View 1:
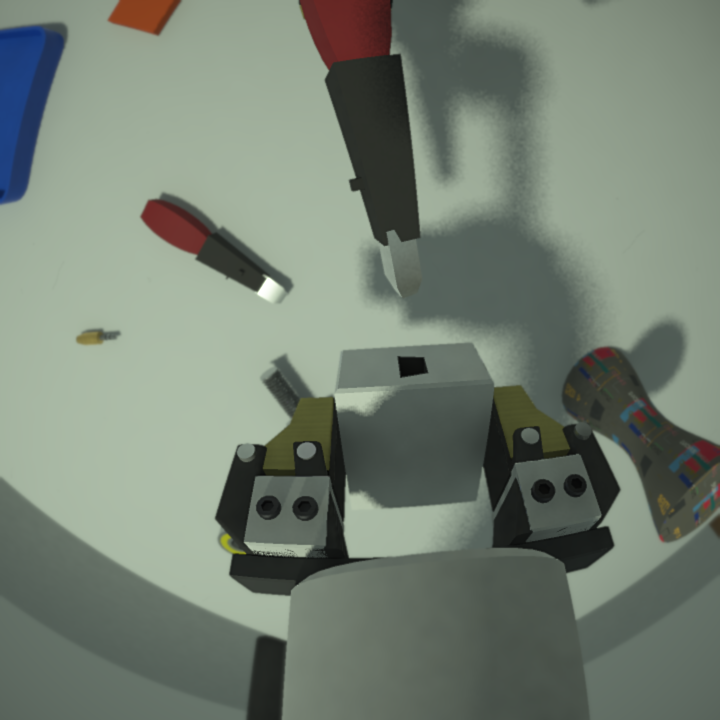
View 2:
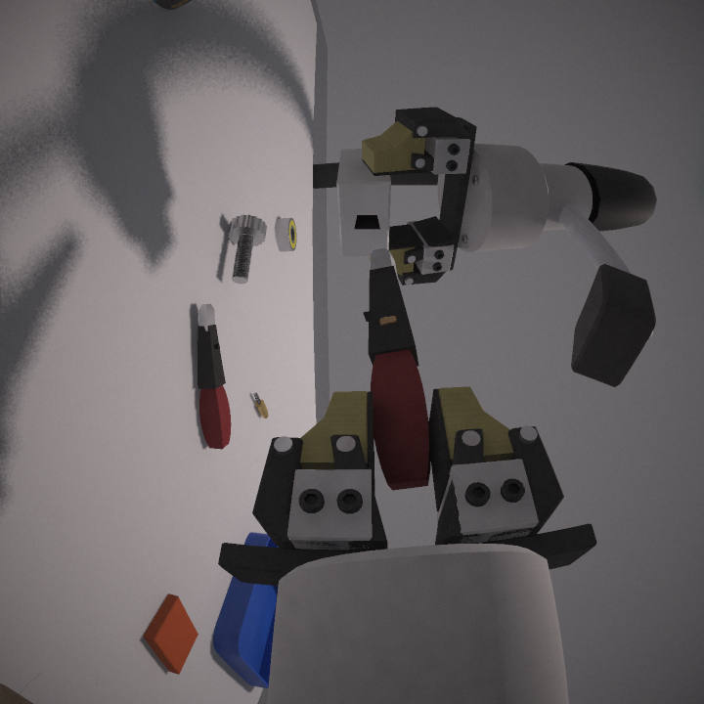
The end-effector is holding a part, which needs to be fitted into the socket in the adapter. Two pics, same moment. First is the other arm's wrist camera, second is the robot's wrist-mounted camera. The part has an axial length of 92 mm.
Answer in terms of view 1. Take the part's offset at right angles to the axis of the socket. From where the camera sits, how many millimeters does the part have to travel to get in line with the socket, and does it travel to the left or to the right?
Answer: 1.1 mm, to the right

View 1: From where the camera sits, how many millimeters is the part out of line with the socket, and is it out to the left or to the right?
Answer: 1.1 mm, to the left

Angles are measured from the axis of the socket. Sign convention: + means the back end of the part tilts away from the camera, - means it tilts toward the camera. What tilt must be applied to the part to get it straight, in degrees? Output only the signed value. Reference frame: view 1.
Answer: +4

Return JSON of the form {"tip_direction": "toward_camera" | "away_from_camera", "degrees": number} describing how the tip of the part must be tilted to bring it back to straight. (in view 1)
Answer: {"tip_direction": "toward_camera", "degrees": 4}

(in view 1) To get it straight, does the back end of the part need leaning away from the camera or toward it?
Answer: Away from the camera

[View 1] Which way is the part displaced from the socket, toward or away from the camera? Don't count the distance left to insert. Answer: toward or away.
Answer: toward

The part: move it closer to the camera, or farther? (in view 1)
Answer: Farther

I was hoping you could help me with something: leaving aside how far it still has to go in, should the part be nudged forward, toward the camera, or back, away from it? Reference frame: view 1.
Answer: back

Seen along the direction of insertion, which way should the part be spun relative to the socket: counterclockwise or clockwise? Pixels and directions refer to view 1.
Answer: It should be spun clockwise.

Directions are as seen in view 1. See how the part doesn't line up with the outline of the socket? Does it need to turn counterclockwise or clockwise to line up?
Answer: clockwise

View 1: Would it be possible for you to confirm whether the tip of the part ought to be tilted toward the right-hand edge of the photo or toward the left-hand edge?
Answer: It ought to be tilted toward the left-hand edge.

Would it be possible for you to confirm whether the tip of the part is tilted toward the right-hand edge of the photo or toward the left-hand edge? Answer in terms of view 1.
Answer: It is tilted toward the right-hand edge.
